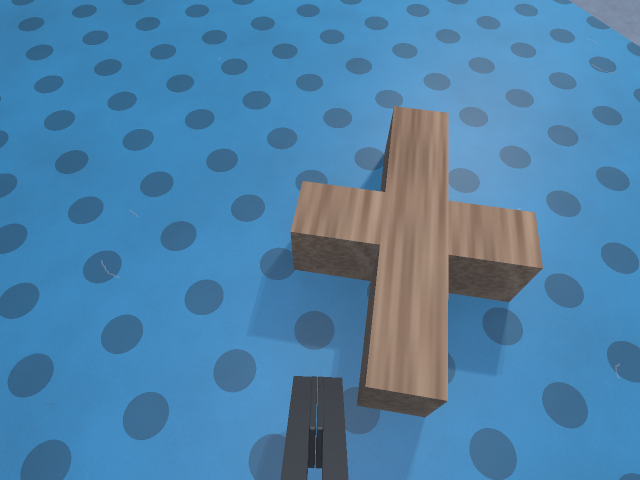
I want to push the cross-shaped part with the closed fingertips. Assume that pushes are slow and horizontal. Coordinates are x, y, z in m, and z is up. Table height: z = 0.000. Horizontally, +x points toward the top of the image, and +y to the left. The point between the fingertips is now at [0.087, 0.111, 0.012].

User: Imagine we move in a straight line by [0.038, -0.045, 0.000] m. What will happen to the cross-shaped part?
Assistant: It slides, and turns counterclockwise by about 30° (seen from above).
